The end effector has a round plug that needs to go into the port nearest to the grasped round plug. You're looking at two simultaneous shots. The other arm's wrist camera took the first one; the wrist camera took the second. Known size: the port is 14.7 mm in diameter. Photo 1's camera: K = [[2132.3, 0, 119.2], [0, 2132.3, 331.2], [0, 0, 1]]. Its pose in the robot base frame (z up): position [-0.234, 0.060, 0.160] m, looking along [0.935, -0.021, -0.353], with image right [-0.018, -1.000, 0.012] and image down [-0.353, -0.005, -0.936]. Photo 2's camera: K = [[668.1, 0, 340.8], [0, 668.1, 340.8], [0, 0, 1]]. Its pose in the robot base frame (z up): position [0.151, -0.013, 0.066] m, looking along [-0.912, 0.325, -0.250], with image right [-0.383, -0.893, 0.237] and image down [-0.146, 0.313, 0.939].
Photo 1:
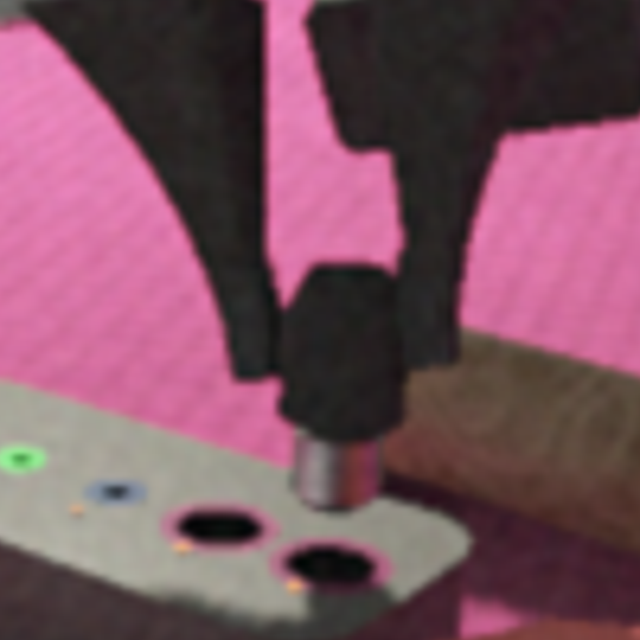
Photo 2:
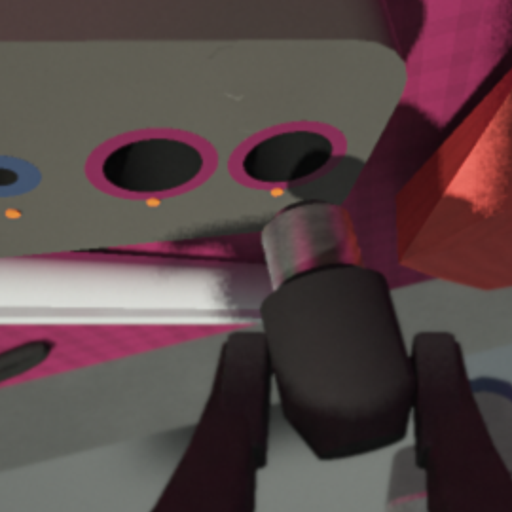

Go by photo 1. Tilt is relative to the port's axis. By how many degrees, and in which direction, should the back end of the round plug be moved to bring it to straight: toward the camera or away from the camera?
3°, toward the camera
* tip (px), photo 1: (334, 502)
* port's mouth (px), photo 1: (330, 565)
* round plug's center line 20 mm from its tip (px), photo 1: (342, 378)
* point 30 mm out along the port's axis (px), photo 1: (339, 385)
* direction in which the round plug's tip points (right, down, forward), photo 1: [-0.03, 0.95, 0.30]
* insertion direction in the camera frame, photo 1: [-0.01, 0.94, 0.35]
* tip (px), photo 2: (303, 217)
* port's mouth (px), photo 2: (288, 158)
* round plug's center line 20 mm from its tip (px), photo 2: (333, 335)
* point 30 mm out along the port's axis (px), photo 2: (332, 333)
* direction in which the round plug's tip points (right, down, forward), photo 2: [-0.24, -0.92, 0.31]
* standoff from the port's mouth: 10.7 mm
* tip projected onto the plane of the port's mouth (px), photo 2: (288, 157)
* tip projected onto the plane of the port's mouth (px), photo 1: (330, 564)
